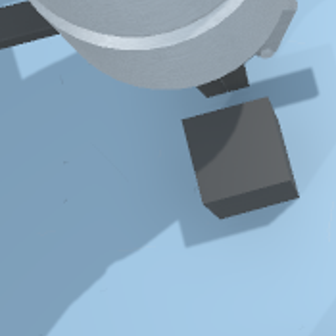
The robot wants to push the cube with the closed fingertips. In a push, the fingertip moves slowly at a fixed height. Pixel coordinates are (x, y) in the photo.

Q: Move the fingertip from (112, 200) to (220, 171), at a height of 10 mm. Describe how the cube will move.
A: It slides along with almost no turn.
